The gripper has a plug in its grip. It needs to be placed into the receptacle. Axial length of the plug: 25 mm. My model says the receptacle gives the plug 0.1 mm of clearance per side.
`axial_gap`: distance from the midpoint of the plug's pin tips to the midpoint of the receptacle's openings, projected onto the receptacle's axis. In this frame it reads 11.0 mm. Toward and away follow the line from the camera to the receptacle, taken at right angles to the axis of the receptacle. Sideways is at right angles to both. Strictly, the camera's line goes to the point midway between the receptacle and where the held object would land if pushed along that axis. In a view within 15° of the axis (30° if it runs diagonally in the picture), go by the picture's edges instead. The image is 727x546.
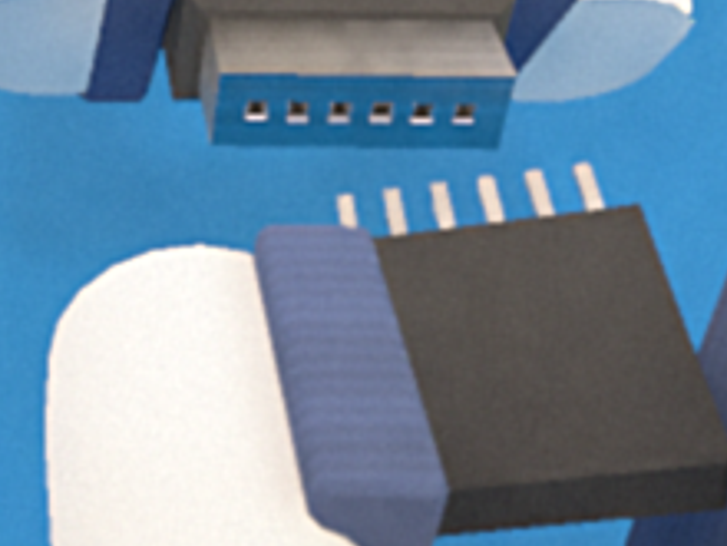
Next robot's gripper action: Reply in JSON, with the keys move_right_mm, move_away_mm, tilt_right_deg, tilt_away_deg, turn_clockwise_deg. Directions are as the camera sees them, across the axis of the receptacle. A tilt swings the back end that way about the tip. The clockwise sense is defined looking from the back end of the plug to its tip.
{"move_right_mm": -3.9, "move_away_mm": 0.4, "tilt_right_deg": 4, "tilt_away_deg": 1, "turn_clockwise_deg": 13}
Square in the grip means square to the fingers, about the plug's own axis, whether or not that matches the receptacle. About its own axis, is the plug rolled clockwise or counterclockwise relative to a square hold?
Counterclockwise
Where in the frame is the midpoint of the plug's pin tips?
(461, 186)
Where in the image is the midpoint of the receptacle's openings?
(361, 111)
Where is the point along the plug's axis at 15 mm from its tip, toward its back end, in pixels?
(504, 360)
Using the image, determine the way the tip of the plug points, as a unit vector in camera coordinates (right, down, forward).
[0.07, -0.67, 0.74]
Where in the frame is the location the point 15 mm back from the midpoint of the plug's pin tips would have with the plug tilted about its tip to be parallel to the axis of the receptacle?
(528, 359)
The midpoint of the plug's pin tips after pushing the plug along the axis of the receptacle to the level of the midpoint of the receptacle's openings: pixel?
(421, 82)
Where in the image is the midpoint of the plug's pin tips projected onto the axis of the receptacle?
(395, 216)
